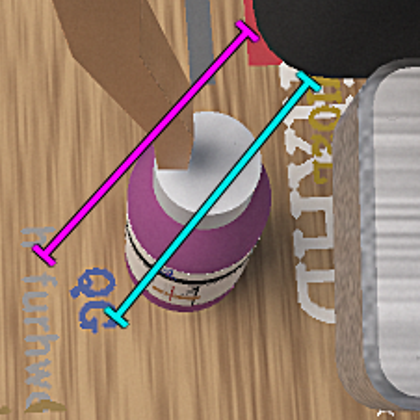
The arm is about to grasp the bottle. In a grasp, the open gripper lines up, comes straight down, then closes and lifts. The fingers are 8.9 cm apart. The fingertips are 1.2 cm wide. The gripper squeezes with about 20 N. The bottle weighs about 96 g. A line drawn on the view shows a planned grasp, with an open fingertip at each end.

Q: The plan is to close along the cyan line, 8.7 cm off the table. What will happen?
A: It's held firmly, and lifts cleanly.
